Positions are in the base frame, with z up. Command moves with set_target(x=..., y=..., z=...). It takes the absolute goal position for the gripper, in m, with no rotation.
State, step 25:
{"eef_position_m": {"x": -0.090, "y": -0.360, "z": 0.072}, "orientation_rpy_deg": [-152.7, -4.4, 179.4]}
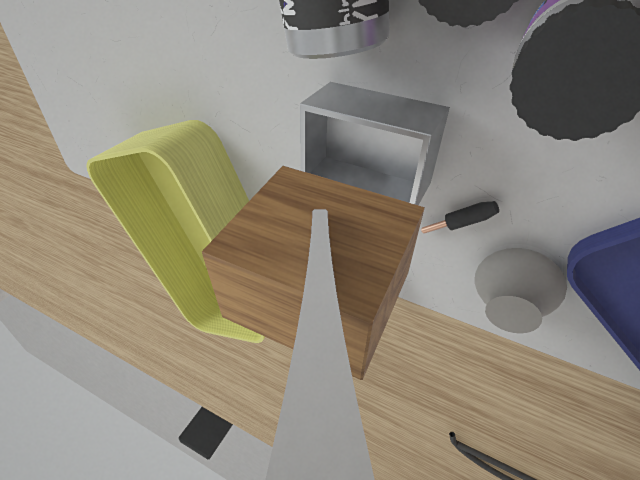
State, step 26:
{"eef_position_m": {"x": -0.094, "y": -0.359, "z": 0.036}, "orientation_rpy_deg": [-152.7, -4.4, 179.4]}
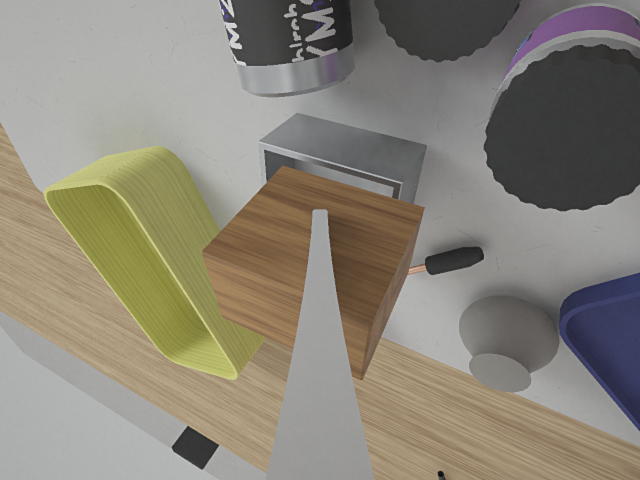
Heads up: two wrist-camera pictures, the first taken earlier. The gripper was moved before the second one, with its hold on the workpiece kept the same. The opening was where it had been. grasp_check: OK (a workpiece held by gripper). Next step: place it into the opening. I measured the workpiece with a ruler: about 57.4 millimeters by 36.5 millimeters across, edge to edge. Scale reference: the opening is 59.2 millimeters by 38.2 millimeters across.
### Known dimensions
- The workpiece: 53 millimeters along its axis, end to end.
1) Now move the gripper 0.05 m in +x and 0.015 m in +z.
set_target(x=-0.044, y=-0.359, z=0.051)

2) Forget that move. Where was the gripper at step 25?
{"x": -0.090, "y": -0.360, "z": 0.072}
